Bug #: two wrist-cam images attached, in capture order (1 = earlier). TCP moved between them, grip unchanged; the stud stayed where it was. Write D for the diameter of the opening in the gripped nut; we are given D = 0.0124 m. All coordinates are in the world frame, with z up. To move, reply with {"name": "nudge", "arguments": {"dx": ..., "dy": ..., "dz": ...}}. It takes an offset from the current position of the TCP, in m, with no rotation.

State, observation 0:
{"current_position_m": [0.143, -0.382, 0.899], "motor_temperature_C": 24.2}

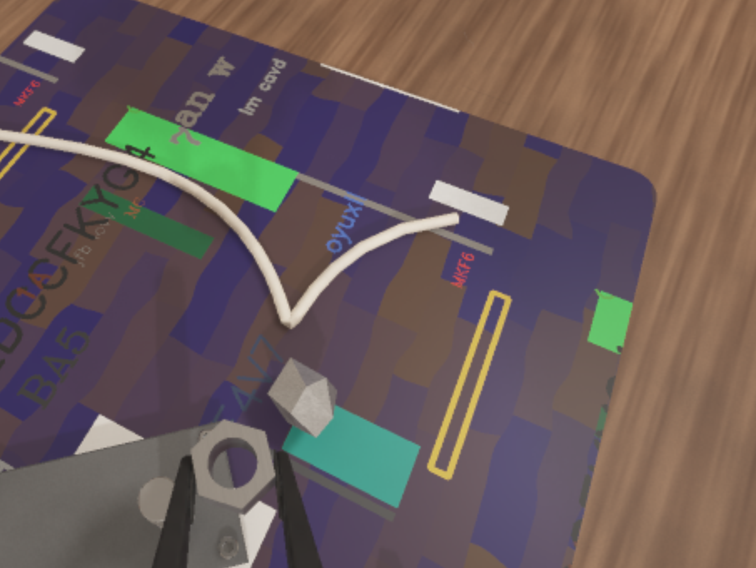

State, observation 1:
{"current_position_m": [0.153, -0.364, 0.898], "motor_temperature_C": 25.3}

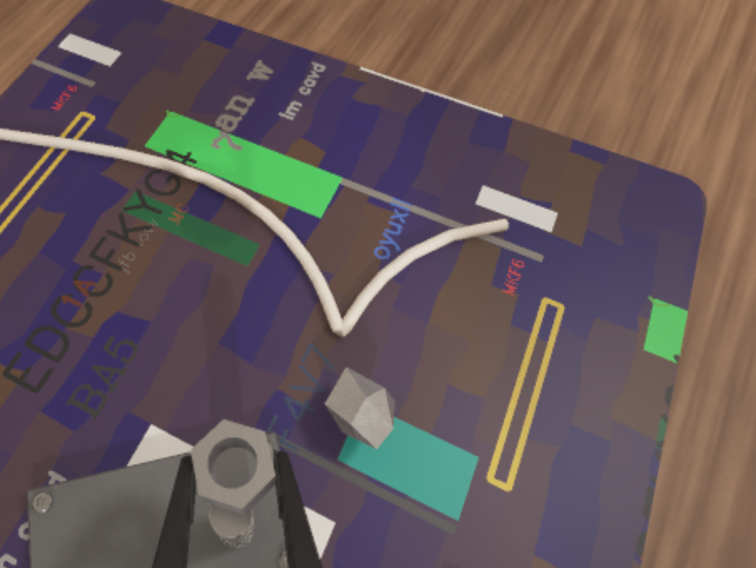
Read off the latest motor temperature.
25.3 C
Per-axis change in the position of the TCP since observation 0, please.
[0.010, 0.018, -0.001]
